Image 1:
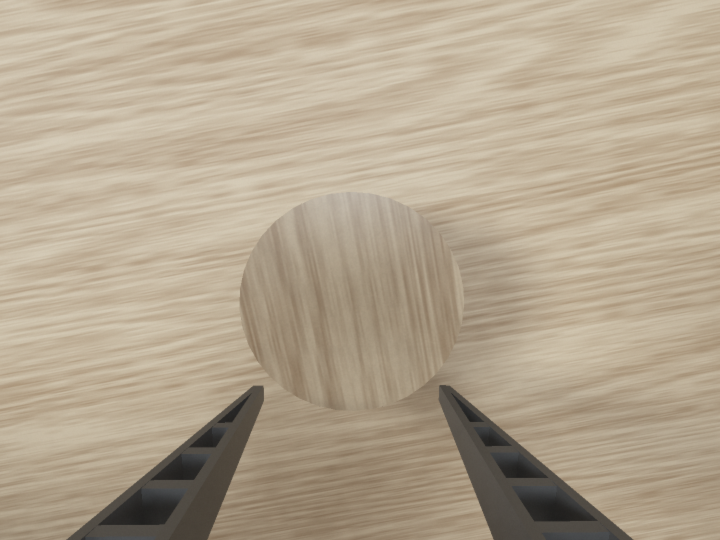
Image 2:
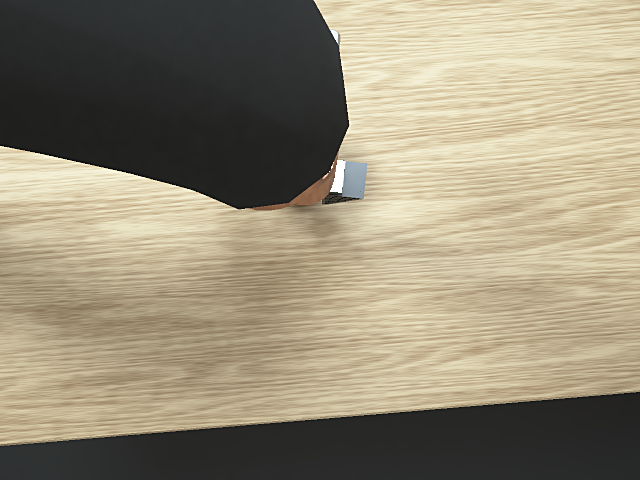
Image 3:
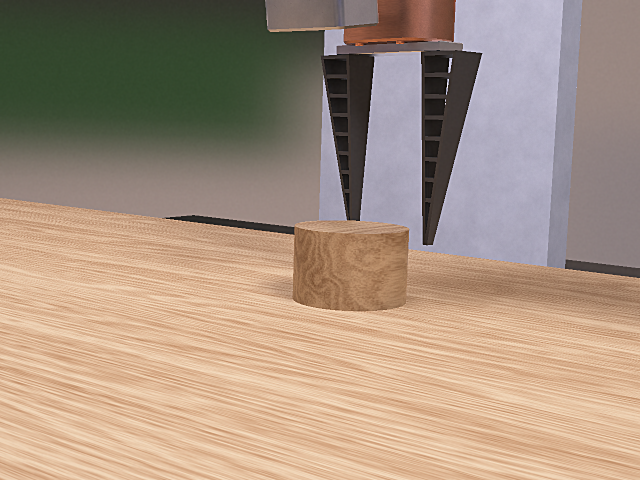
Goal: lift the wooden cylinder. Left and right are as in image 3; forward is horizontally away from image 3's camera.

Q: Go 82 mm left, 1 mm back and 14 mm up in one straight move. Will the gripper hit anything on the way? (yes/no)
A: yes
